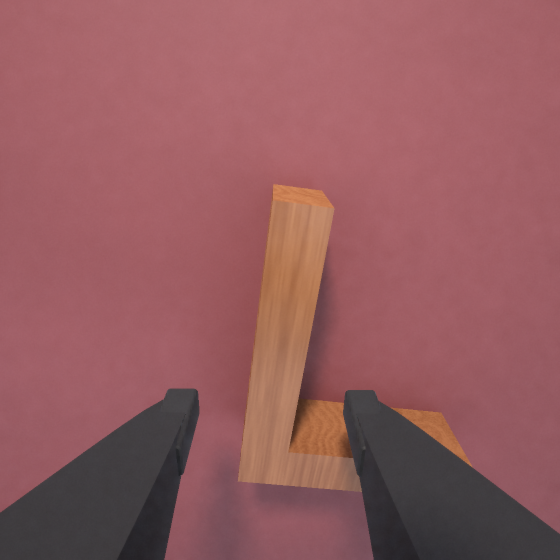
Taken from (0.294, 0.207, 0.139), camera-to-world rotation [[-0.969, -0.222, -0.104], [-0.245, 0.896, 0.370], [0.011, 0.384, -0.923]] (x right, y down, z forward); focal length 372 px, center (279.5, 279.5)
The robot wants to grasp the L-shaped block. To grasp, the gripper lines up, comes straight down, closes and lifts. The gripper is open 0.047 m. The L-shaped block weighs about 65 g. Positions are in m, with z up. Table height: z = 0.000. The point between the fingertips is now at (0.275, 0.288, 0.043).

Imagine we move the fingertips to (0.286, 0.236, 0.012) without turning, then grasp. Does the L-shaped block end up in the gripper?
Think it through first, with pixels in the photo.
Open fingertips: (209, 217) and (345, 219)
Their height above the table: 0.012 m
Way in: clear.
The fingers overlap it by 0.020 m from their tips.
Width at the pads: 0.017 m
Once gripped, the pads press on it head-on.
Weight: about 65 g
Center of mass: (316, 387), 0.070 m horizontally from the middle of where it's gripped
The pads can hold that.
Answer: Yes.

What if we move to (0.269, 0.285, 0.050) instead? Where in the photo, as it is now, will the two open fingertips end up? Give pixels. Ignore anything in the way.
(217, 412) and (371, 413)

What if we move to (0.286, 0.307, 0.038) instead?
(161, 426) and (295, 427)

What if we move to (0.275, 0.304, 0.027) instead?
(200, 404) and (323, 405)

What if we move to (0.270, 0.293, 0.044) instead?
(213, 416) and (355, 417)
